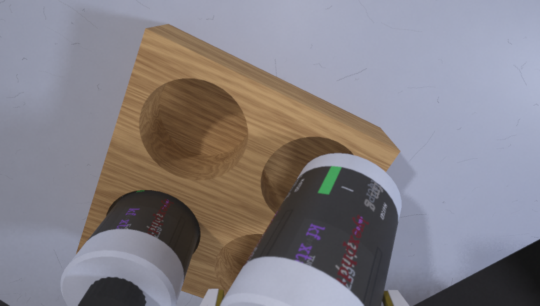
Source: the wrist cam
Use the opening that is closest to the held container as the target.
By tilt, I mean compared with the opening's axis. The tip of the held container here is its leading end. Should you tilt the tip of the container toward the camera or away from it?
away

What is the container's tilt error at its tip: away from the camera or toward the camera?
The tip is off by 4° toward the camera.

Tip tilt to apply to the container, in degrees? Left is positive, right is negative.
+27°

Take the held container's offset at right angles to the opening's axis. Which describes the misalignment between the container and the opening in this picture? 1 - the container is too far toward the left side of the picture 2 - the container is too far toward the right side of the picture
2
